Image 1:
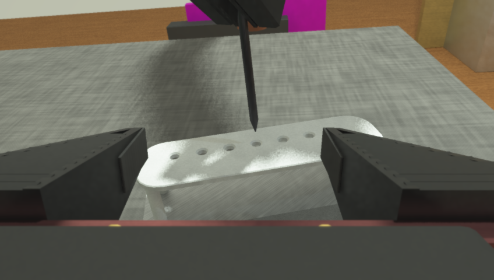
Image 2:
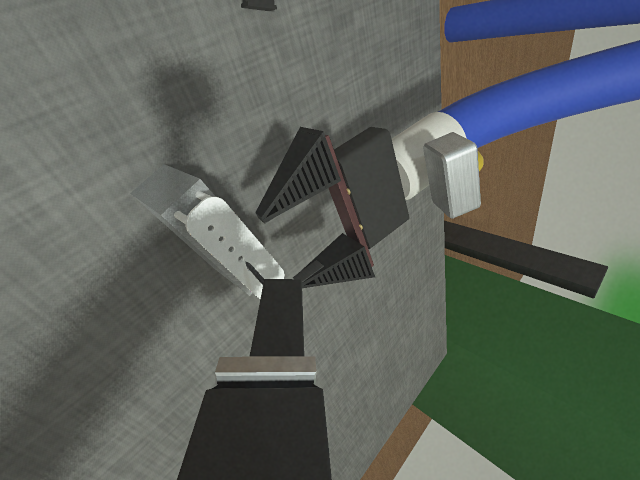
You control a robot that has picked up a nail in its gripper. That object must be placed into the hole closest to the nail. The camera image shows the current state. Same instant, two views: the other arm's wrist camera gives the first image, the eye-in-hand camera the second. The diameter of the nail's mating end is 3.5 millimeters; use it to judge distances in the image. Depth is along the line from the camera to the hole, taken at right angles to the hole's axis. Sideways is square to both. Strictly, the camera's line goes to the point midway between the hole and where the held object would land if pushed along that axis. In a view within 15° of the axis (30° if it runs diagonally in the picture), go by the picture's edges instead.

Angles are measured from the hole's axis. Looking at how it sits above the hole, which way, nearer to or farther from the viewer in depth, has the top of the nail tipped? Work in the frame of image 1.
Away from the viewer
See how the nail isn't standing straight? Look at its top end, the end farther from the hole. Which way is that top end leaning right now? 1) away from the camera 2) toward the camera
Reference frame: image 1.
1
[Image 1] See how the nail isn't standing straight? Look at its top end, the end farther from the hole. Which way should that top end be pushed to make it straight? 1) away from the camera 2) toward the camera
2
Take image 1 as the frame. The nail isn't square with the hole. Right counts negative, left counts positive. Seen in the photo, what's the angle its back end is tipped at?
2°
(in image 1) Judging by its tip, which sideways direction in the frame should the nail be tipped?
Left
